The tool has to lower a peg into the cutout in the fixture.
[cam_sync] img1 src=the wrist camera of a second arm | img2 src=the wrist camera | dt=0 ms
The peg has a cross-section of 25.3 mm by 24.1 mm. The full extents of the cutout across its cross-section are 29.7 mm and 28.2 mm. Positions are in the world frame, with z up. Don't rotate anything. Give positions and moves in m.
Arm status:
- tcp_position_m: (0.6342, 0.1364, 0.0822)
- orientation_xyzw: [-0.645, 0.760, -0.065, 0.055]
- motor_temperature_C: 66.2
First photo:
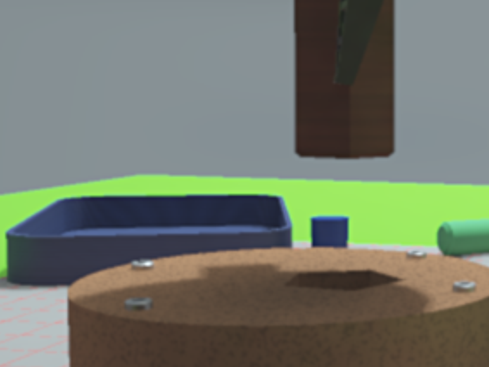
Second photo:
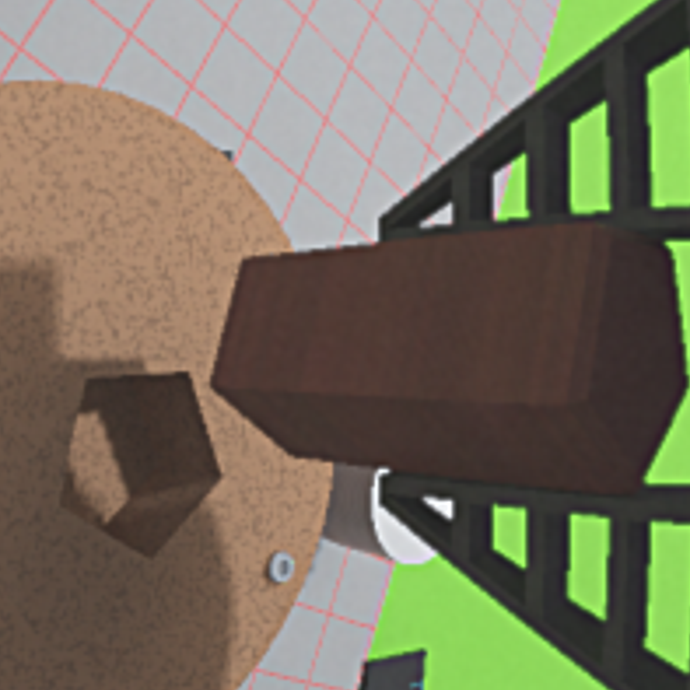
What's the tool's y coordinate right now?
0.1364 m
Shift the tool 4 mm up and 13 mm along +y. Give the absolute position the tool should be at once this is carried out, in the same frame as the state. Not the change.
(0.6342, 0.1494, 0.0862)
